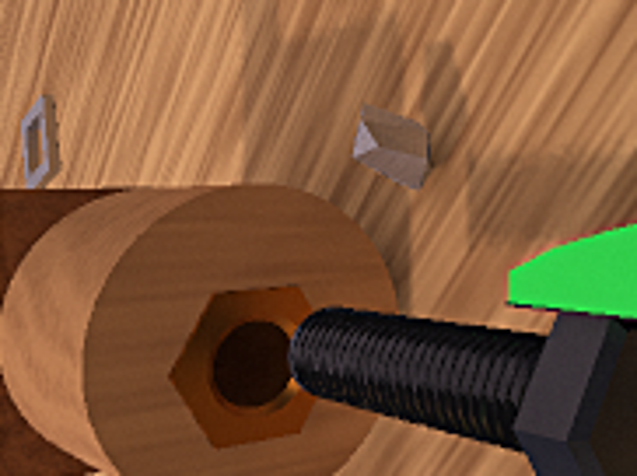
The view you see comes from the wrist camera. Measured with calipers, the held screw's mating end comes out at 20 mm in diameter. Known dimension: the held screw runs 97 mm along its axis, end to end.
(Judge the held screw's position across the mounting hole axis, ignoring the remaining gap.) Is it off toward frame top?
Yes
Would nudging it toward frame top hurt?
Yes
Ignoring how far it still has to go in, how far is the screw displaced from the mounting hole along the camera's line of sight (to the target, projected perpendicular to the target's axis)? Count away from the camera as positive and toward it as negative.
+1 mm
